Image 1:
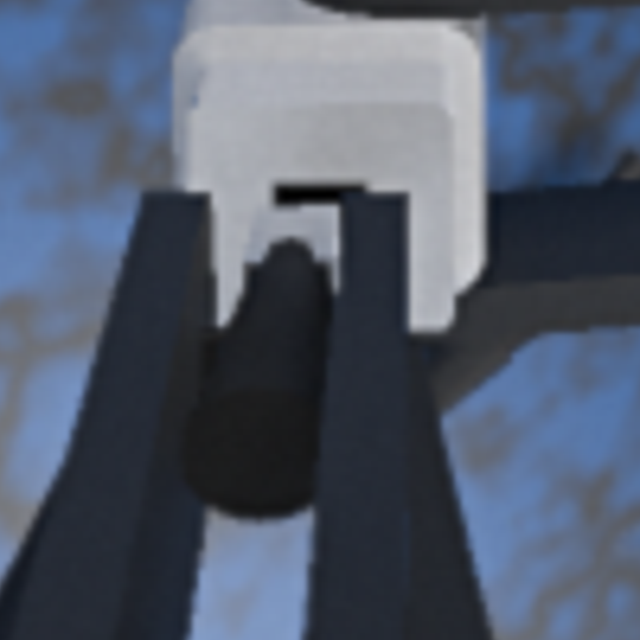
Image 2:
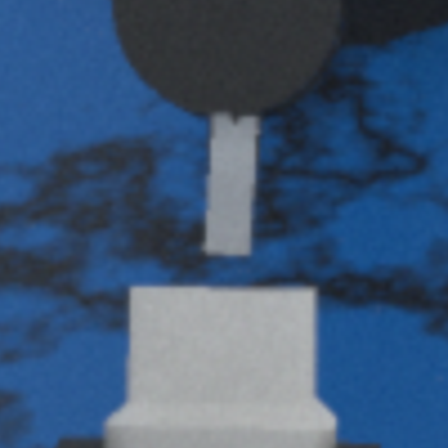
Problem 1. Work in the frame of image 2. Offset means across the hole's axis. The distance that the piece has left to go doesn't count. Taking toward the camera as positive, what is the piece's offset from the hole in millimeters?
-1 mm
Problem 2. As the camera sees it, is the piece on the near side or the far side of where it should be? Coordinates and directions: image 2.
the far side
